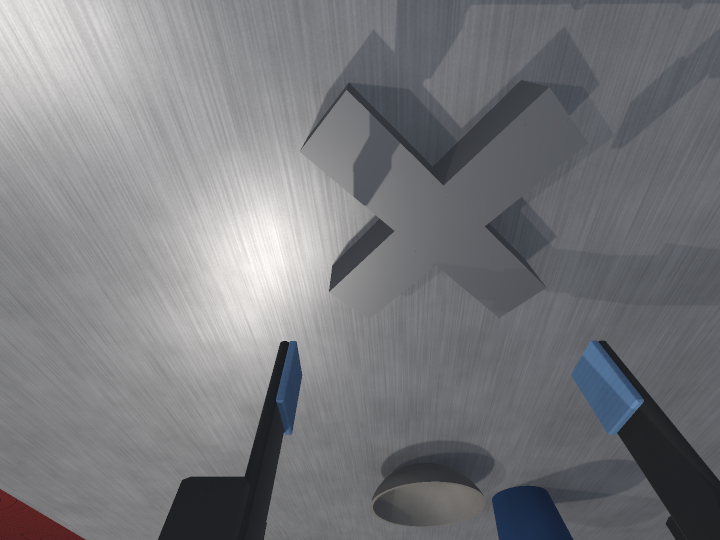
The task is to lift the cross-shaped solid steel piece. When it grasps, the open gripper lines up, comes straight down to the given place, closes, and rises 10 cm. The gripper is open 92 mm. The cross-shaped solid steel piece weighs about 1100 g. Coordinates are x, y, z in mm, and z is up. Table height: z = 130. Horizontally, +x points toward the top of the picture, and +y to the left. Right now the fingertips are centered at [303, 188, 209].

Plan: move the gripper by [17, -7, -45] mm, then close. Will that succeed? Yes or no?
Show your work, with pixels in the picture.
Open fingertips: [329, 242] and [552, 242]
Their height above the table: 34 mm
Way in: clear.
Between the pads: nothing. They close 10 mm short of it.
Answer: No
